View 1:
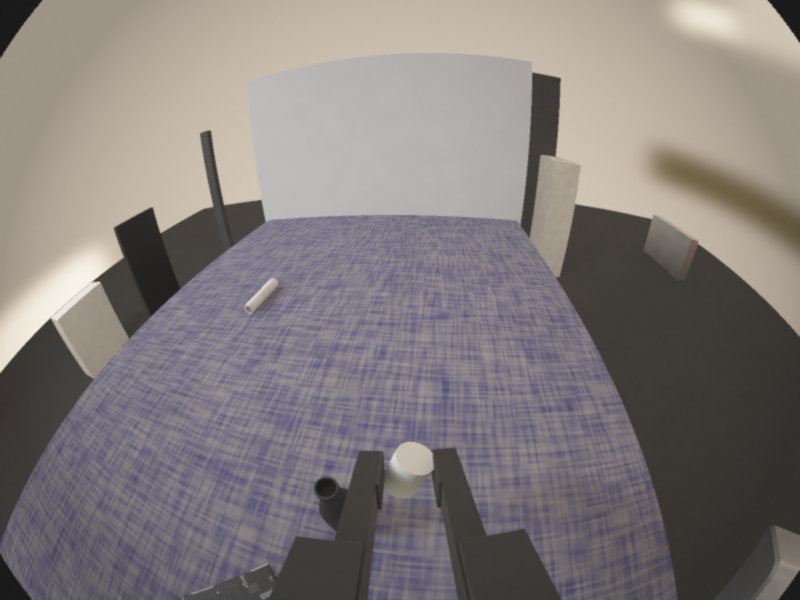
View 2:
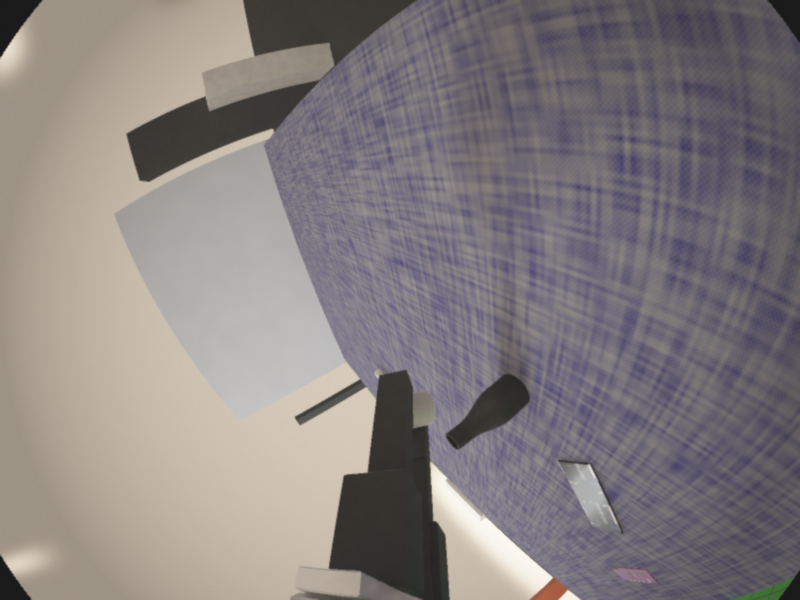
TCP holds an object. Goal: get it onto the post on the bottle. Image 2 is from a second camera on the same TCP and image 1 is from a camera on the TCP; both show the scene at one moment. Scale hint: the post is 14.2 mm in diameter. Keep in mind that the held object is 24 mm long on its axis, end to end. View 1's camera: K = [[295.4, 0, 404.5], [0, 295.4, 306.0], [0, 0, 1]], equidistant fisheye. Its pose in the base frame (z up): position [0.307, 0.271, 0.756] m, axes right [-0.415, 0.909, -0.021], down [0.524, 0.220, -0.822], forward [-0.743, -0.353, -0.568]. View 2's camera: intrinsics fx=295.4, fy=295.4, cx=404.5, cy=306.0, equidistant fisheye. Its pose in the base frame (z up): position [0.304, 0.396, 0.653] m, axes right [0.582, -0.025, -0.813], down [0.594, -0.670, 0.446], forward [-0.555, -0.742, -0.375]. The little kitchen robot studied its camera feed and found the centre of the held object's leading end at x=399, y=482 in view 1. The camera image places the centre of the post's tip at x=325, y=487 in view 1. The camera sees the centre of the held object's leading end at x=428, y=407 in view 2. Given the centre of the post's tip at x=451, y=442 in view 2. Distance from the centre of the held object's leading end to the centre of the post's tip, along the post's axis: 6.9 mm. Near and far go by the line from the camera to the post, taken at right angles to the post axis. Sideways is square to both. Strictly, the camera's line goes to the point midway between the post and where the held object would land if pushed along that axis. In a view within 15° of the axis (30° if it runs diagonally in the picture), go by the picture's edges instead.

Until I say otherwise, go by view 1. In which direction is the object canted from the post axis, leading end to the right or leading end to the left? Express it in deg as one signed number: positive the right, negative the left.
-22
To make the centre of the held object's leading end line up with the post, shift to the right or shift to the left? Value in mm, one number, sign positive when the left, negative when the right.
+37.3
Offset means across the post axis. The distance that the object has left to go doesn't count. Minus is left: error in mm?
37.3 mm
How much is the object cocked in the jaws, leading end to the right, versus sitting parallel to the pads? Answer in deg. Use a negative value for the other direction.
-20
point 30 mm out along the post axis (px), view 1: x=310, y=465
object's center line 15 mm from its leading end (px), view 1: x=409, y=467
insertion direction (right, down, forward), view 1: [0.02, 0.82, 0.57]
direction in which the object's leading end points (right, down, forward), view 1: [-0.32, 0.87, 0.38]
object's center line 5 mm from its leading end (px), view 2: x=419, y=408
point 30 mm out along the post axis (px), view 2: x=414, y=469
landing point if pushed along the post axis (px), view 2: x=437, y=400
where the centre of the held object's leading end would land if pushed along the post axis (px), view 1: x=400, y=487
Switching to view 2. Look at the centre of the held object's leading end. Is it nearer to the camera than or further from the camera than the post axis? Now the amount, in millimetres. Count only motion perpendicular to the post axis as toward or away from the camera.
30.6 mm nearer
